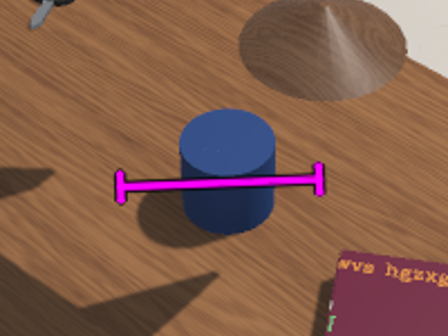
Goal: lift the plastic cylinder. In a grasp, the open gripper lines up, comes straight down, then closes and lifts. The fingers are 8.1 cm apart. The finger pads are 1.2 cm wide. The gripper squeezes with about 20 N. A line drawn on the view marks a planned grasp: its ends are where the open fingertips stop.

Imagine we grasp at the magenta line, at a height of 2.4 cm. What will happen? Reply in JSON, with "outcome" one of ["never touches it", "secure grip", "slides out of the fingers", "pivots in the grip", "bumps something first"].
{"outcome": "secure grip"}
